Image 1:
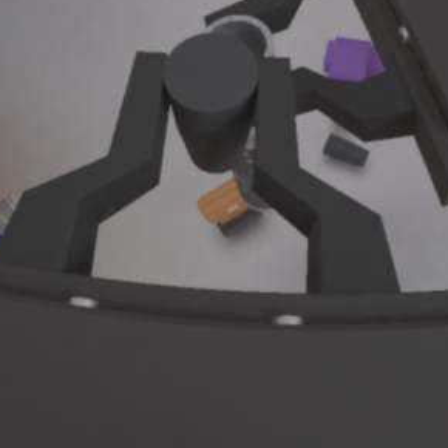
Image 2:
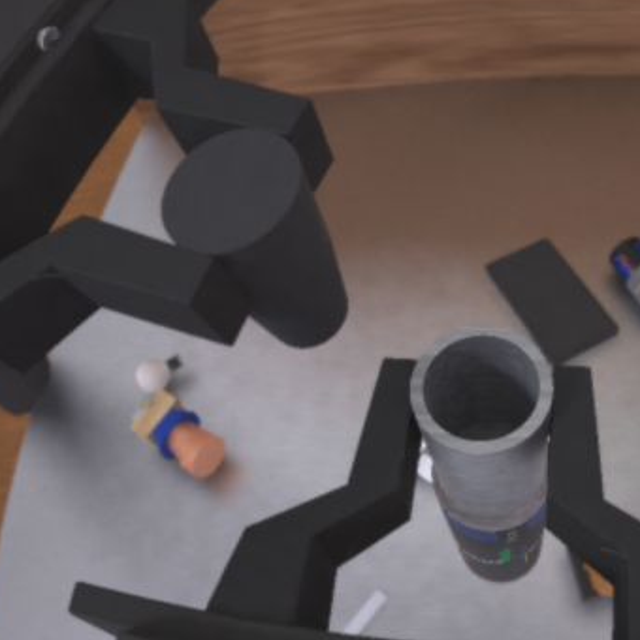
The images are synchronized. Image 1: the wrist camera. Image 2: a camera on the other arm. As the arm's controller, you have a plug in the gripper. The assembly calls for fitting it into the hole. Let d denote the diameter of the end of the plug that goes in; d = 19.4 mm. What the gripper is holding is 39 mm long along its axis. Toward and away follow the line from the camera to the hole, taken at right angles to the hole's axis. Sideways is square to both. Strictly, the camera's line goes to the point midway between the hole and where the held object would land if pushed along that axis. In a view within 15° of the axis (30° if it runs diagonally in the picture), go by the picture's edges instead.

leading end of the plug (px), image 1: [216, 148]
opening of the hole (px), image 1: [235, 46]
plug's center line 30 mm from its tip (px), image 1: [212, 92]
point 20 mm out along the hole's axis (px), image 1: [226, 6]
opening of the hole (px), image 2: [481, 386]
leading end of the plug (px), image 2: [307, 309]
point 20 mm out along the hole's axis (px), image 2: [473, 325]
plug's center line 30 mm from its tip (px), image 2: [250, 222]
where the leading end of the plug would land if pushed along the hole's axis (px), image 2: [310, 314]
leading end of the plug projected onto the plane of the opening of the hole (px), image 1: [217, 150]
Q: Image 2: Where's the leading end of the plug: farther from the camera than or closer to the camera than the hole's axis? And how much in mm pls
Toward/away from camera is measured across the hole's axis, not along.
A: farther, 25.3 mm
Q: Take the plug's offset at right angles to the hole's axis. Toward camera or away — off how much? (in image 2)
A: 25.3 mm away from the camera.
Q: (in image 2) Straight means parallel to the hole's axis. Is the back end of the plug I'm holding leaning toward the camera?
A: Yes.
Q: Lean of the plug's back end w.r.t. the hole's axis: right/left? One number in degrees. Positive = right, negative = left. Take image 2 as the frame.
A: -3
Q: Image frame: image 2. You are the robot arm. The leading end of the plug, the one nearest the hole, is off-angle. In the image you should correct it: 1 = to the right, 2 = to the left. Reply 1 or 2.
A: 2
